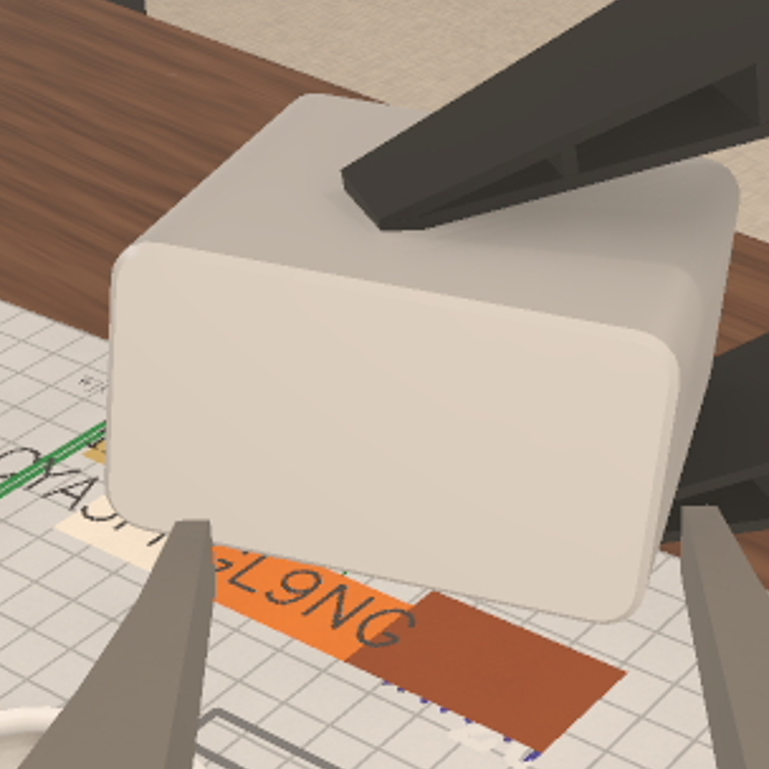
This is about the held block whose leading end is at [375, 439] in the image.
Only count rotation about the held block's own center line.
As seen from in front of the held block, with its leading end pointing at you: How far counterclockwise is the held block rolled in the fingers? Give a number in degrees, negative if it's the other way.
-11
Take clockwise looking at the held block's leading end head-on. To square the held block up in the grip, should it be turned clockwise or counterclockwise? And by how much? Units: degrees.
counterclockwise, 11°
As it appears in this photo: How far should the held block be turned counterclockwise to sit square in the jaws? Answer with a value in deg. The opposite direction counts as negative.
11
